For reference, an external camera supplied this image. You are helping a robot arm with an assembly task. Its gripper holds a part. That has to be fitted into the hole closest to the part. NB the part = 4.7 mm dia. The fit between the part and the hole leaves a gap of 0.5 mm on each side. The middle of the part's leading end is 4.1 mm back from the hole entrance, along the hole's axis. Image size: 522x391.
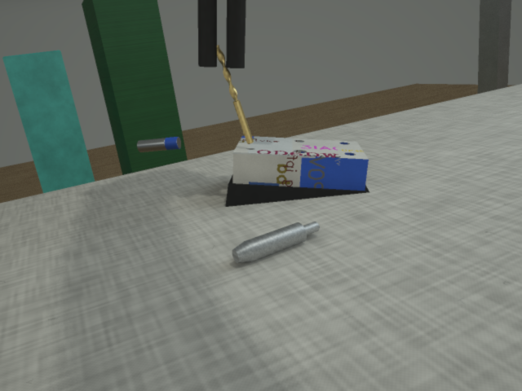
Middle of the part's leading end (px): (250, 143)
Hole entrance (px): (250, 148)
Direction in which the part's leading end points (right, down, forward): [0.32, 0.91, 0.26]
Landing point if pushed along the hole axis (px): (250, 149)
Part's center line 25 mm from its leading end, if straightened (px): (251, 105)

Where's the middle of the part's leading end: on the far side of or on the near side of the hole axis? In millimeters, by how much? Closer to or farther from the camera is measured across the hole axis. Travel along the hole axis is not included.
Unclear from this view: probably between 8.0 mm to the near side and 5.0 mm to the far side. A closer look or another angle would help.

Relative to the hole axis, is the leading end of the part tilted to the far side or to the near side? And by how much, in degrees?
3.3° to the near side

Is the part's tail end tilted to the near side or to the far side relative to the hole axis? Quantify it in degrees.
3.3° to the far side

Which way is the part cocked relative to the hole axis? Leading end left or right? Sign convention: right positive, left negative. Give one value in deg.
20.6

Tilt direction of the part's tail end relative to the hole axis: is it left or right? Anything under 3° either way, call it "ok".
Left
